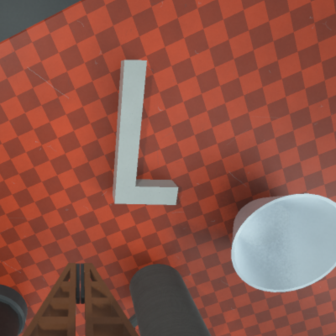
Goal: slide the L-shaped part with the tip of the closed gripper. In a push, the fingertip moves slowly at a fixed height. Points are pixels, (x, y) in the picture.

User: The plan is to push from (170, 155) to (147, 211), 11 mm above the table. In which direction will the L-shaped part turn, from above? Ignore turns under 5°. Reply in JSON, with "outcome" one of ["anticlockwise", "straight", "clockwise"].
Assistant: {"outcome": "clockwise"}

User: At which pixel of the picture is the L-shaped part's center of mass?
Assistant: (134, 149)

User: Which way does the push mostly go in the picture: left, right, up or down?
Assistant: down
